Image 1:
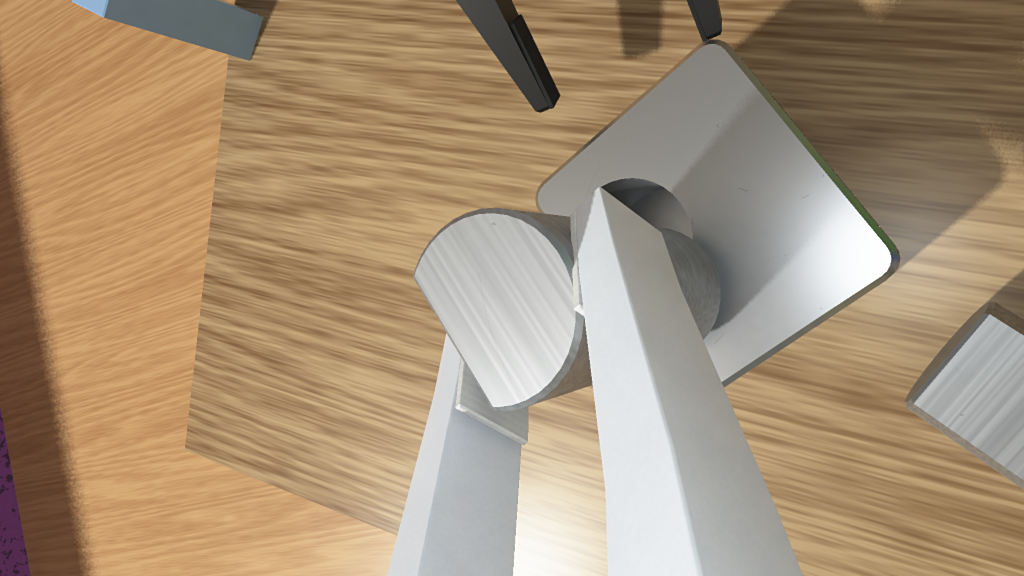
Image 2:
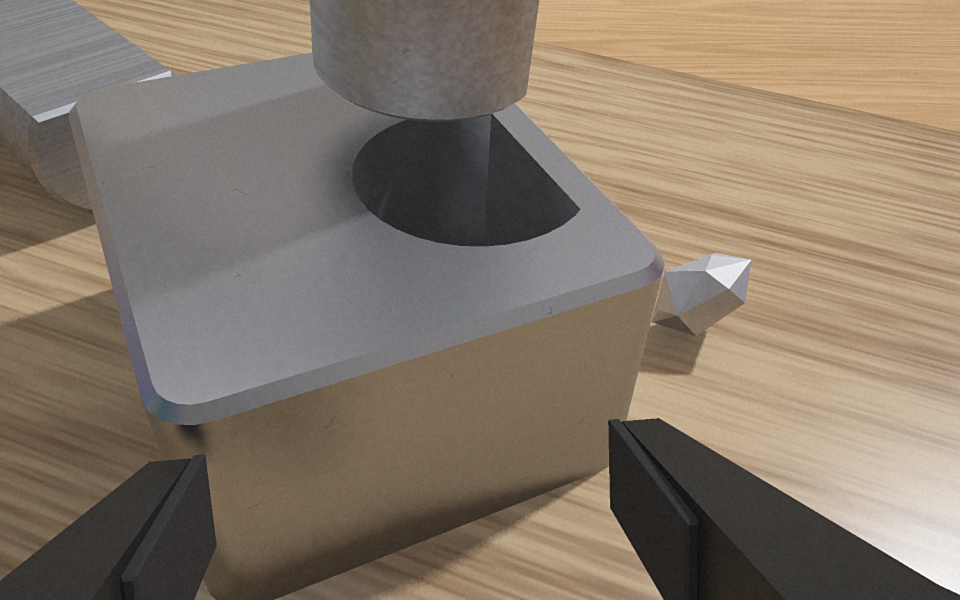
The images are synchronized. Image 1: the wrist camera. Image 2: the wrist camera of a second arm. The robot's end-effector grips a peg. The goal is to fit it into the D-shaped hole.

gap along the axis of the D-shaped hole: 10.8 mm

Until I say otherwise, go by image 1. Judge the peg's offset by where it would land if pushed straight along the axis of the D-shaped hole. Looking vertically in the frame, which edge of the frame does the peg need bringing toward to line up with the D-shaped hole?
The top edge
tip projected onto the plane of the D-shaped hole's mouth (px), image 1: (664, 292)
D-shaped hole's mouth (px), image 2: (472, 171)
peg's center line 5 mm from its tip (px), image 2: (428, 39)
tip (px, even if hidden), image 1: (655, 294)

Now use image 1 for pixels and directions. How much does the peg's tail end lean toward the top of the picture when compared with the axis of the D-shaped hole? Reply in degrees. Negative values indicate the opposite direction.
1
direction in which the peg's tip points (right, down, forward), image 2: [-0.09, 0.72, 0.69]
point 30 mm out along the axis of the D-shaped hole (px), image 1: (596, 240)
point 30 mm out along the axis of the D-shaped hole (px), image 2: (478, 8)
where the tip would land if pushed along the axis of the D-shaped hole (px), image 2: (426, 116)
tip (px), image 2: (426, 64)

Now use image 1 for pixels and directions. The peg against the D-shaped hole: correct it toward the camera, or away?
away

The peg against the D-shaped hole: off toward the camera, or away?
toward the camera

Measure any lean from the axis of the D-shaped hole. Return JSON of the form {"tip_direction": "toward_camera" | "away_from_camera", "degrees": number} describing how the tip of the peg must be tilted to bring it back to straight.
{"tip_direction": "away_from_camera", "degrees": 3}

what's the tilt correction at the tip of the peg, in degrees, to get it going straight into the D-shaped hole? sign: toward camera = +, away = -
-3°
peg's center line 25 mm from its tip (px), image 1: (625, 296)
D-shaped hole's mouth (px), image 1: (628, 242)

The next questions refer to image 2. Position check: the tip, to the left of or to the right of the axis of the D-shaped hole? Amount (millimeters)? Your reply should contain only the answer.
8.5 mm left

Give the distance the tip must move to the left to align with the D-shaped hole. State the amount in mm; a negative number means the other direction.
-8.5
